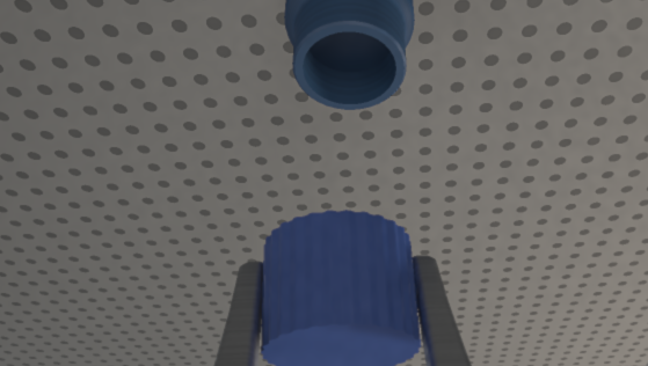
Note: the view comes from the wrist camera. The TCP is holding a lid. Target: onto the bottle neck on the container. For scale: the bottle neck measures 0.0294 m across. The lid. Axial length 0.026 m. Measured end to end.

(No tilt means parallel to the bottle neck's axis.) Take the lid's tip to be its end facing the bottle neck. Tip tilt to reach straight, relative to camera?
4° away from the camera.
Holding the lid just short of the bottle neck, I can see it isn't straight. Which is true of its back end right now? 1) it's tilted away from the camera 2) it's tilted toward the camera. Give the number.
1
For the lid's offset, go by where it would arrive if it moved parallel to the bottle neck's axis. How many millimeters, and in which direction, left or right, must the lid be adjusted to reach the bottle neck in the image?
2.5 mm, right
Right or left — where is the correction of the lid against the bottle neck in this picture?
Right
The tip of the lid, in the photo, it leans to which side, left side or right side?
left
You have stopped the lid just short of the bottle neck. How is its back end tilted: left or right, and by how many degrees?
Right, 2°
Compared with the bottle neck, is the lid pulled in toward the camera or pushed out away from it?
Pushed out
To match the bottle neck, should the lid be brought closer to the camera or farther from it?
Closer
